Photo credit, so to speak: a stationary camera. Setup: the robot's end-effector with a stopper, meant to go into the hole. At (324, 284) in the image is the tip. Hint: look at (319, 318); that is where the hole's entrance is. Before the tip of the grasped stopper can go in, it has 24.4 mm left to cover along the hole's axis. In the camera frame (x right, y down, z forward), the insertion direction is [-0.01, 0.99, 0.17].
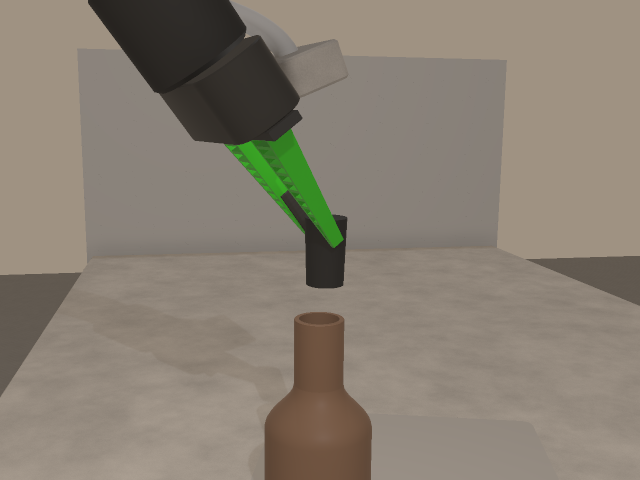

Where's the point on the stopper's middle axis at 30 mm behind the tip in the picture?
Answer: (325, 239)

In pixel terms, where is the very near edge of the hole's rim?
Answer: (319, 324)

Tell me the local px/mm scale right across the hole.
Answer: 1.5

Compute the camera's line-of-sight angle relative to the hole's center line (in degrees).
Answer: 74°

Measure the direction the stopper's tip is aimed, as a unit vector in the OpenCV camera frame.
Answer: [-0.02, 0.98, 0.18]

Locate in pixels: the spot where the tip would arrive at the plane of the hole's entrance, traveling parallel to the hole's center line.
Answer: (324, 319)

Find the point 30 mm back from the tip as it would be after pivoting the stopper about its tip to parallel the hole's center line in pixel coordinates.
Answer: (325, 239)

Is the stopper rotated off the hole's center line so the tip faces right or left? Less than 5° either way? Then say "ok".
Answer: ok

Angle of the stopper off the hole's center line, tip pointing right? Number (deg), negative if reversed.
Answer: 0

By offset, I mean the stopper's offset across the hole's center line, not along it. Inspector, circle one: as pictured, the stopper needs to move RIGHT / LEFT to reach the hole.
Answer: Left

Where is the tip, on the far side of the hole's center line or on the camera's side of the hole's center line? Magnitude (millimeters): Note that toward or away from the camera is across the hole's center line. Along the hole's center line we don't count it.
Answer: Unclear from this view: somewhere between 9.0 mm to the camera's side and 1.0 mm to the far side. I'd look again from closer, or from another side.
